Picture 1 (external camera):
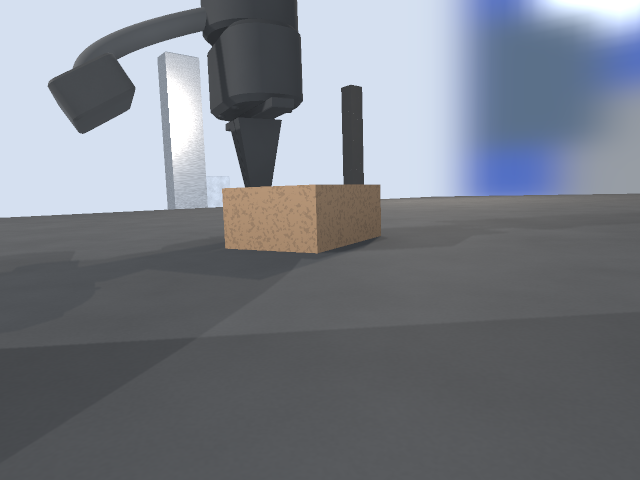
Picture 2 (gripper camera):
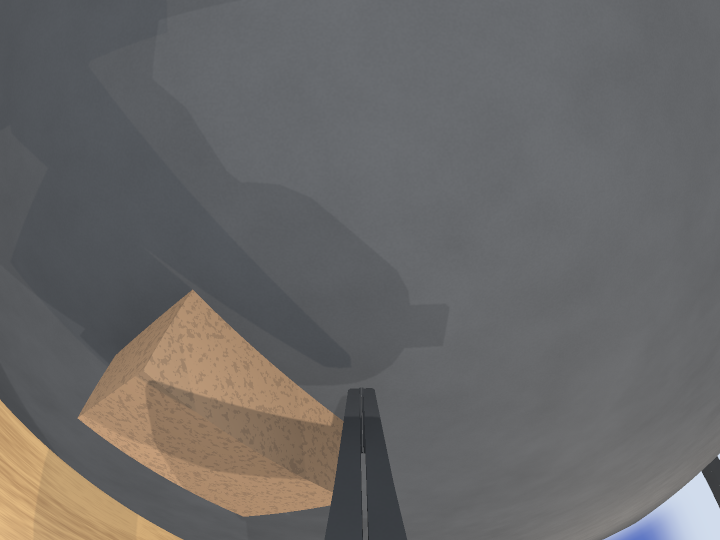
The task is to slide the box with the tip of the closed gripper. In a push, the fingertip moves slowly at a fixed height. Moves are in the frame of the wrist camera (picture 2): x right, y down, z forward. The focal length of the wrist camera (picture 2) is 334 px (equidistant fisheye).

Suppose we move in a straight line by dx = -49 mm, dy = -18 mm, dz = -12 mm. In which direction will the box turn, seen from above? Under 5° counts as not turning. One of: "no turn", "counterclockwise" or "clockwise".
counterclockwise
